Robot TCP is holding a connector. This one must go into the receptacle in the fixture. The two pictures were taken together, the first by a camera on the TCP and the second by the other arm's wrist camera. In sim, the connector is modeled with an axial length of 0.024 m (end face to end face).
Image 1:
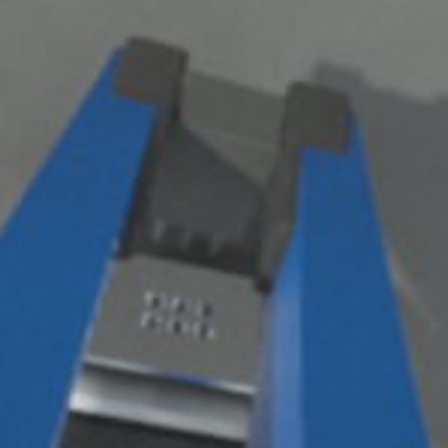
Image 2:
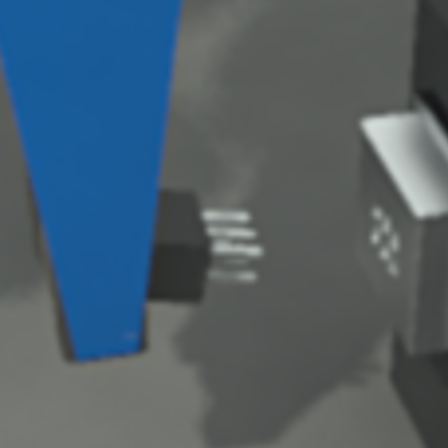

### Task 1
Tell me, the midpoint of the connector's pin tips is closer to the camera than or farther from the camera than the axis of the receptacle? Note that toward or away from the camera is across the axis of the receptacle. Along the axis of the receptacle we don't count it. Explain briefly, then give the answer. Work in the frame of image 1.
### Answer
Image 1: leading end at [186, 232], receptacle at [179, 315]
Image 2: leading end at [250, 250], receptacle at [384, 236]
Let g be the gap along the axis, d the offset away from image 1's camera, and s the offset to the right in image 1
s ≈ -2.5 mm
In image 1 it looks 9.5 mm out along the axis: 0.67 g + 0.75 d + 0.01 s = 9.5
In image 2 it looks 15.5 mm out along the axis: 0.96 g + 0.18 d + 0.21 s = 15.5
Solving: g = 17.2 mm, d = -2.7 mm
Answer: closer

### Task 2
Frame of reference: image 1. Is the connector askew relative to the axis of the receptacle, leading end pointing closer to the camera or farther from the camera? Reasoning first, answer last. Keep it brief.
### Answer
If it were straight, the connector would be seen about 46° from end-on
It's seen about 35° from end-on
Its tail end leans 46 - 35 = 11° closer to the camera, so its leading end points farther from the camera
Answer: farther
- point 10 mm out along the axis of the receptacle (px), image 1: [196, 263]
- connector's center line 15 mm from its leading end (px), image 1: [214, 158]
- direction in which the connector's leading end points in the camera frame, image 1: [-0.31, 0.69, 0.65]
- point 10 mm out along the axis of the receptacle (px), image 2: [303, 246]
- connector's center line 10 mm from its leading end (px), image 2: [166, 245]
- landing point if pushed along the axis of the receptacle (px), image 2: [392, 232]
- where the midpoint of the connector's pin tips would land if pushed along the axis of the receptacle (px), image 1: [157, 324]
